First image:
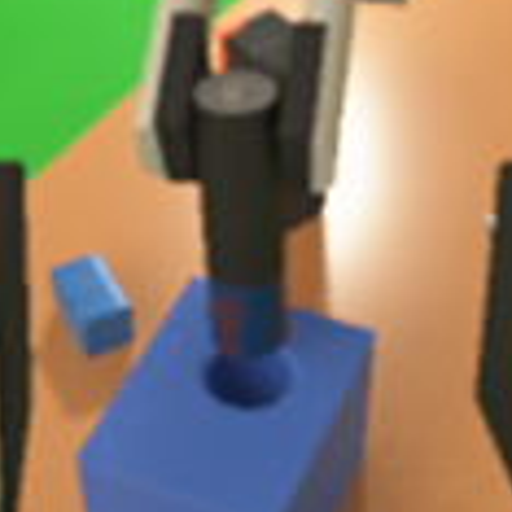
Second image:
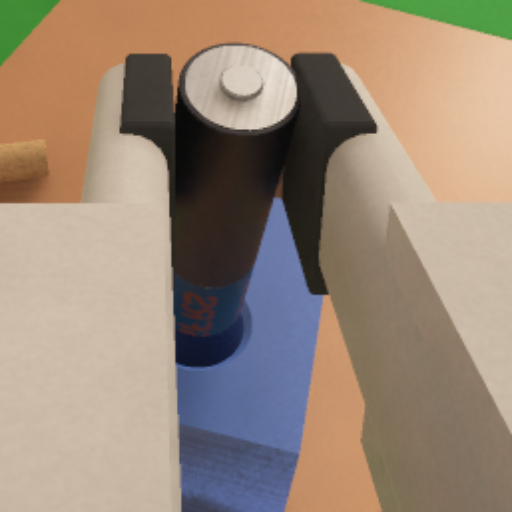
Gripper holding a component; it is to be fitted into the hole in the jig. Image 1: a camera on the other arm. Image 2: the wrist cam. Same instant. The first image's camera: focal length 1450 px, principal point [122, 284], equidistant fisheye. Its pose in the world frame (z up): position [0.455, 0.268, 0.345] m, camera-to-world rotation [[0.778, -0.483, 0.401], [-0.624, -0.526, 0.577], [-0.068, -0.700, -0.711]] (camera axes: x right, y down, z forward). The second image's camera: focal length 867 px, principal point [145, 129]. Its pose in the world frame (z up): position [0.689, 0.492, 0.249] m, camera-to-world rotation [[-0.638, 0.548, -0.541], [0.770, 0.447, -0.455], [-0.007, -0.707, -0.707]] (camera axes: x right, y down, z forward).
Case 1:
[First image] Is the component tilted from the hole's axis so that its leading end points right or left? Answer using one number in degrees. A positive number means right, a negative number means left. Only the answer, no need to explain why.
2
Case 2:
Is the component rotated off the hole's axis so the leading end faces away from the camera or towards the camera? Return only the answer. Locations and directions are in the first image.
towards
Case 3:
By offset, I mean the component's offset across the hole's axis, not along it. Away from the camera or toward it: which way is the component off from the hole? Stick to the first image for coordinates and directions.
away
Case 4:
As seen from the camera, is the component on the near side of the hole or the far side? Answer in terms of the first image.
far
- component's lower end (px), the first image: [249, 334]
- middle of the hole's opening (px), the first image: [248, 371]
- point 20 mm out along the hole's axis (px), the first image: [248, 312]
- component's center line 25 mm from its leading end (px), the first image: [244, 247]
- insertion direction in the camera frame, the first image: [0.07, 0.70, 0.71]
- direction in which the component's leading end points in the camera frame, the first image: [0.10, 0.78, 0.62]
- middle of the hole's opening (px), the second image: [196, 320]
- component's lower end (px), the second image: [198, 295]
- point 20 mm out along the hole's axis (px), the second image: [200, 265]
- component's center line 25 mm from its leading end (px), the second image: [211, 230]
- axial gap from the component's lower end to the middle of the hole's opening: 11.4 mm
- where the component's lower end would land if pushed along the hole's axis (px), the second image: [196, 326]
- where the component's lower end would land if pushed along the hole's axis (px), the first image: [249, 366]
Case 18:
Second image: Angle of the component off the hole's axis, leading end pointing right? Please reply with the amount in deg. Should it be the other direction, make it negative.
-4
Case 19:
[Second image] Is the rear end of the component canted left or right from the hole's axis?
right
